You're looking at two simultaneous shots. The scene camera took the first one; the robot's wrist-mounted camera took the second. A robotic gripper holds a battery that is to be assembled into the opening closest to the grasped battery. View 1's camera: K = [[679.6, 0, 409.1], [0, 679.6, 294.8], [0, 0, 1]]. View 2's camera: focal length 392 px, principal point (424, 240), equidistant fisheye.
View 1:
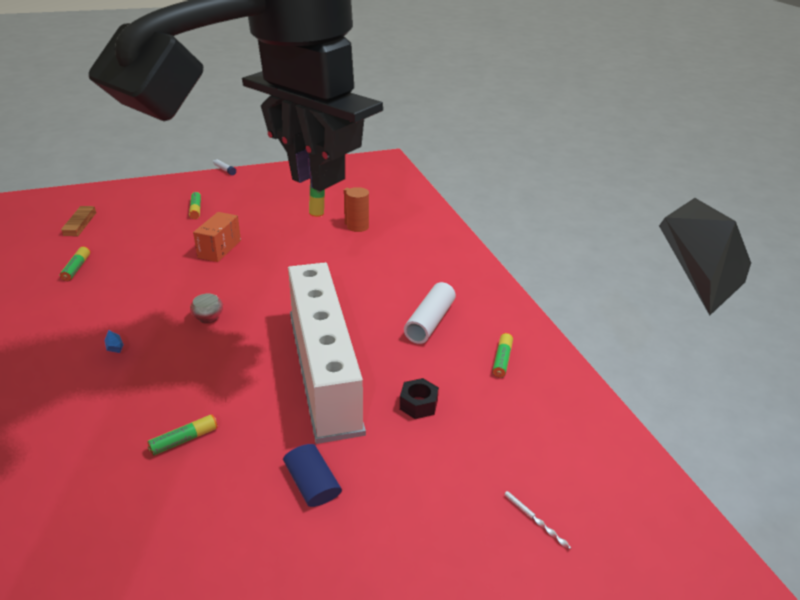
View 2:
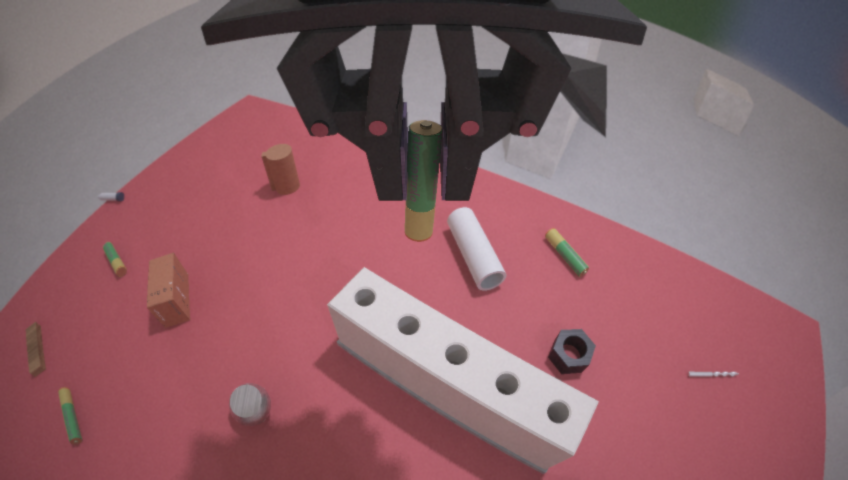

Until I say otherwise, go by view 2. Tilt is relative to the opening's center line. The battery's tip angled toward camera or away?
toward
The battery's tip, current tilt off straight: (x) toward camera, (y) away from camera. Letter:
x
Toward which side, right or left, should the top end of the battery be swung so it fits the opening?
left
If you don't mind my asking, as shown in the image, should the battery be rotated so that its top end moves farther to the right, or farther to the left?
Its top end should move 2° farther to the left.
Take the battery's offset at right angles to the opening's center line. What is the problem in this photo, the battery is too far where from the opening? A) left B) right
B
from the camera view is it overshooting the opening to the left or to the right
to the right
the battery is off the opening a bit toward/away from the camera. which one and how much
away, 1.7 mm
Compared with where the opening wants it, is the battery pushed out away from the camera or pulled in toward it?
Pushed out
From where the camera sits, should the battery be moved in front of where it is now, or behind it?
in front
